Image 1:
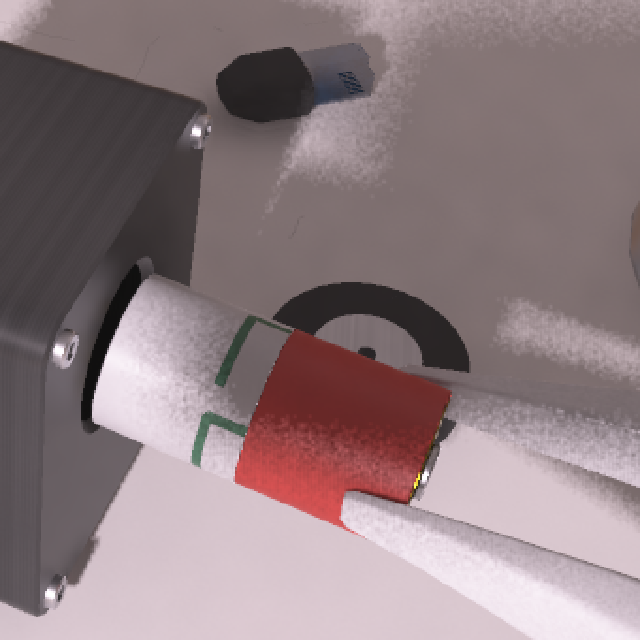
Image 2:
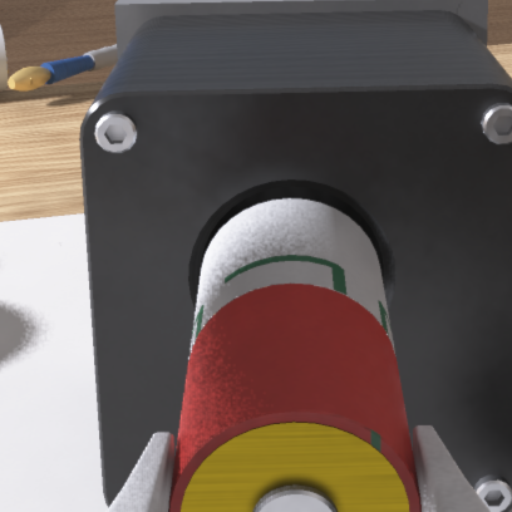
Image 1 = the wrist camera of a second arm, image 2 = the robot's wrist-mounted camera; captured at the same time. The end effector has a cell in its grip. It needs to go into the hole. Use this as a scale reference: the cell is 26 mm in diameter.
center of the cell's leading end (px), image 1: (123, 347)
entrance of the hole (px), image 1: (118, 345)
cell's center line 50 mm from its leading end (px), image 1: (422, 470)
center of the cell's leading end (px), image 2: (290, 279)
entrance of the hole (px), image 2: (292, 277)
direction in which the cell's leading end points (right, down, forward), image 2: [-0.02, -0.30, 0.95]
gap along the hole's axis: 1.0 mm
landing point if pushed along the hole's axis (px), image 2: (290, 276)
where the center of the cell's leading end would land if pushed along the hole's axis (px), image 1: (118, 345)
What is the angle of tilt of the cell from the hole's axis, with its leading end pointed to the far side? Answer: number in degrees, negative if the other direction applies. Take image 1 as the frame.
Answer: -3.1
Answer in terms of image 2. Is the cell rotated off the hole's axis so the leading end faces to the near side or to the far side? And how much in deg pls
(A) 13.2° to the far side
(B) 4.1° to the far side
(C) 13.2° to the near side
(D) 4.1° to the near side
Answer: D
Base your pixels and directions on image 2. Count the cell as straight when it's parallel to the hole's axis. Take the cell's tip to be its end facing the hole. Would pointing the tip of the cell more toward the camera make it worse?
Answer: Yes
